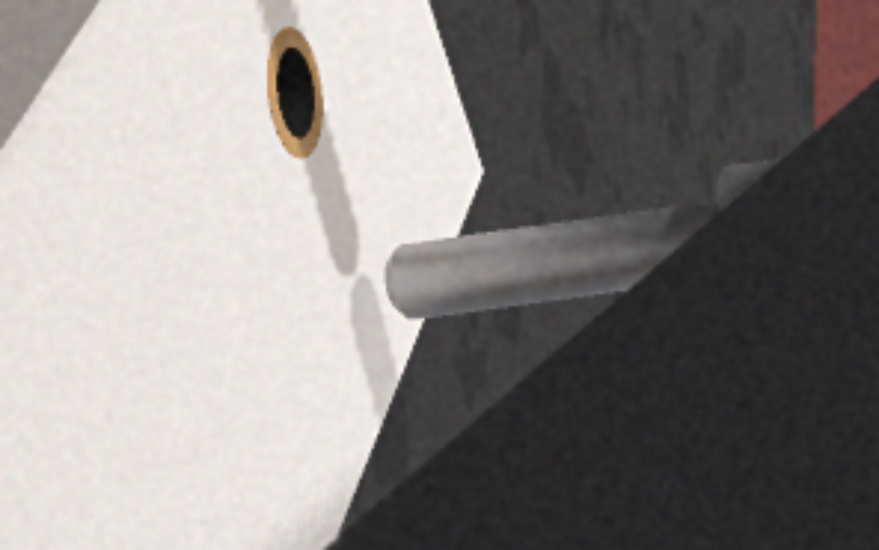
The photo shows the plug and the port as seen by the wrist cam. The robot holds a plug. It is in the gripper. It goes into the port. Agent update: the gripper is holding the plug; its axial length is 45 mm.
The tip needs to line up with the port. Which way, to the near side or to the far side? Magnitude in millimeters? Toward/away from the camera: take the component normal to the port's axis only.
Near side, 5.8 mm

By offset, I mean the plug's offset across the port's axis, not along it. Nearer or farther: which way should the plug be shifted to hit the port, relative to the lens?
Nearer

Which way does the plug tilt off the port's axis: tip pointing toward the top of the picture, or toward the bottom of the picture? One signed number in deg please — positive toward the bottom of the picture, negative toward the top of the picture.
+4

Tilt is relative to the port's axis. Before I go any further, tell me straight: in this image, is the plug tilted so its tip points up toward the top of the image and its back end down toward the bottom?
No

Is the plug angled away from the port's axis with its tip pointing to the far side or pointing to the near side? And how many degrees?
Near side, 1 deg

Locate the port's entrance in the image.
[295, 93]

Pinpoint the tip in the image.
[395, 283]

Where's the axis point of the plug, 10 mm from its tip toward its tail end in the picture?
[584, 257]

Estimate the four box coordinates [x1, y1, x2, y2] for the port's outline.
[275, 47, 314, 139]

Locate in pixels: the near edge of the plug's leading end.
[385, 285]

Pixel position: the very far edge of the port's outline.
[313, 93]

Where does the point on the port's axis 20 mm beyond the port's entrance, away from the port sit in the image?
[693, 64]

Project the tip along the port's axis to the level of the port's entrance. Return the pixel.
[358, 286]

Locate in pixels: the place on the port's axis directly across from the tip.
[333, 90]
